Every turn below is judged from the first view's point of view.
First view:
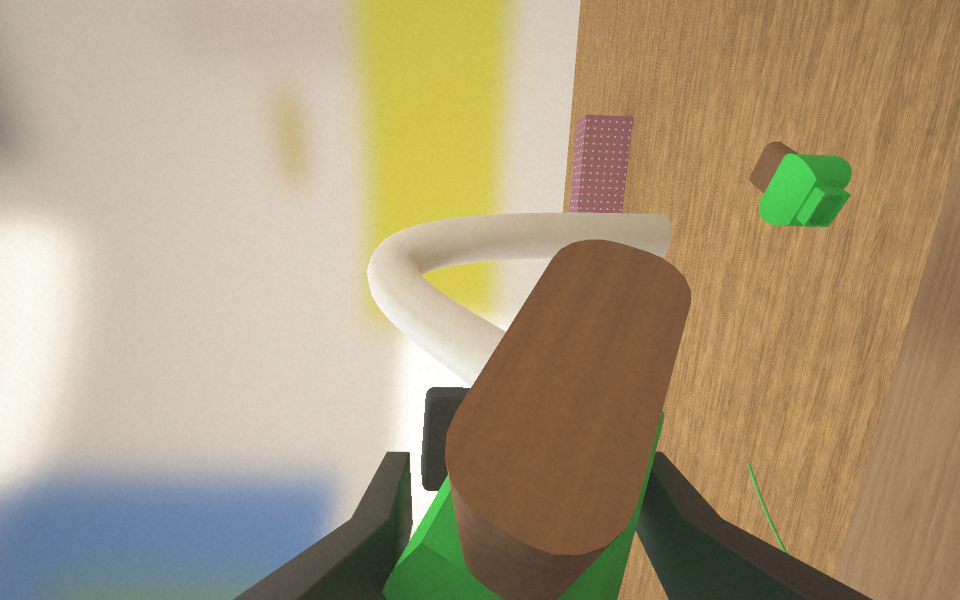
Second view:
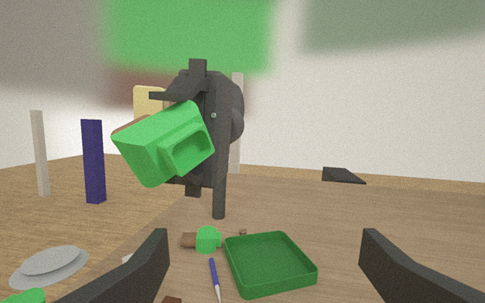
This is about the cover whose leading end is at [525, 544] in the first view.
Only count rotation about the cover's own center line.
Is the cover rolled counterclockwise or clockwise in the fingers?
Clockwise

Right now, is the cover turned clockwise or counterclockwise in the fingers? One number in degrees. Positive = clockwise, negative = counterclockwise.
+28
